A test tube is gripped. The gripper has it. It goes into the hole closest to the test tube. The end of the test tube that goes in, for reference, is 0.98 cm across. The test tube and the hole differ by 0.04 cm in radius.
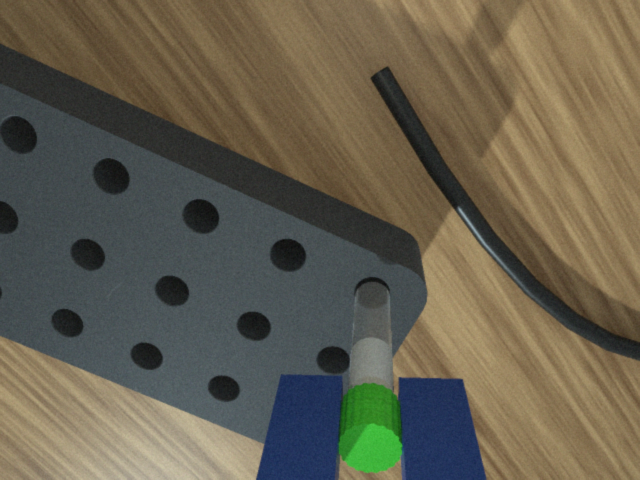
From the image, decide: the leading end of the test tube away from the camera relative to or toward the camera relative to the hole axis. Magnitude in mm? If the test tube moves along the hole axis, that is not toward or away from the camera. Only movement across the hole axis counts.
toward, 2.7 mm
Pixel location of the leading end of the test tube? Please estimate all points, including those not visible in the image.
[372, 295]
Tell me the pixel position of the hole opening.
[372, 293]
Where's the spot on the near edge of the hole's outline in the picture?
[372, 277]
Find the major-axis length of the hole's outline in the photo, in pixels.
35 px
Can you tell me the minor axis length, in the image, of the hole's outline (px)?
31 px
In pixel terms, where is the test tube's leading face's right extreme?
[388, 295]
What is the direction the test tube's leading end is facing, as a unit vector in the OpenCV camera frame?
[0.10, -0.40, 0.91]
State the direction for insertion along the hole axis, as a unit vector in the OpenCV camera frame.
[0.09, -0.40, 0.91]
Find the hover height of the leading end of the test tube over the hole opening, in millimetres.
6.2 mm
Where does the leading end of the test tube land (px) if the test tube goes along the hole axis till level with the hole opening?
[372, 285]
